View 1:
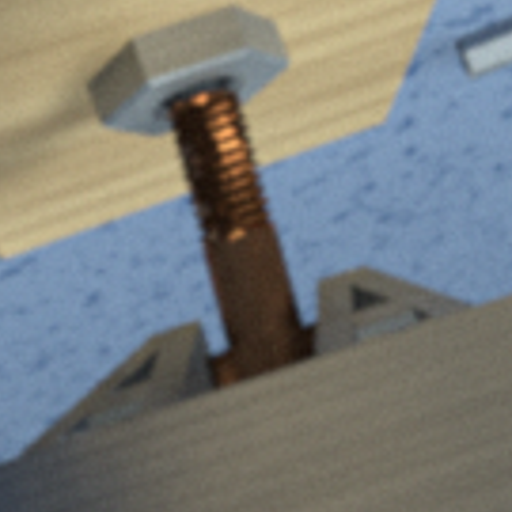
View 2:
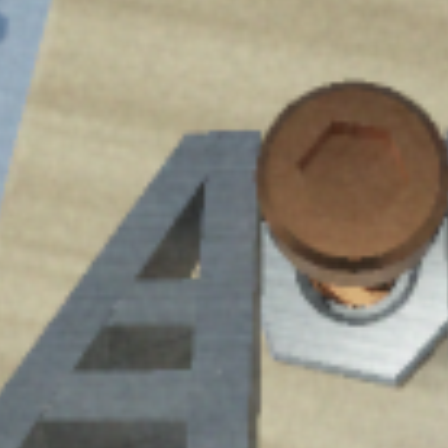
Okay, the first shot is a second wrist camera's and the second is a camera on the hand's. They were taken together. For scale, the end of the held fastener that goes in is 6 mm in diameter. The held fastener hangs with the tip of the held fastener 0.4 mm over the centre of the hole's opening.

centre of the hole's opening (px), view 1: (199, 97)
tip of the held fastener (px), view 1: (202, 102)
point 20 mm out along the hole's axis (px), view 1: (290, 348)
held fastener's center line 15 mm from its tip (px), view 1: (254, 294)
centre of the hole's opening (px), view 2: (357, 262)
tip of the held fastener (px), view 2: (354, 259)
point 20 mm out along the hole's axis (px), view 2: (321, 211)
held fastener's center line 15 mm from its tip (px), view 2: (354, 209)
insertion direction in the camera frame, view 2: [0.11, 0.15, 0.98]
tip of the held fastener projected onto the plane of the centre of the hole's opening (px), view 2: (355, 260)
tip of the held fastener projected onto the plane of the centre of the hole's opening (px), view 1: (200, 97)

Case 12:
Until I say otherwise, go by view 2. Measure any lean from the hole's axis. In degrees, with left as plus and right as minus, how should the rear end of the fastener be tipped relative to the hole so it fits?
+5°

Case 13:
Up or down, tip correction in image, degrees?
Up 3°

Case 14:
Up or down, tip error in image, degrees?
Down 3°

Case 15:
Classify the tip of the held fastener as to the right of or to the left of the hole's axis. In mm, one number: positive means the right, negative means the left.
-0.1
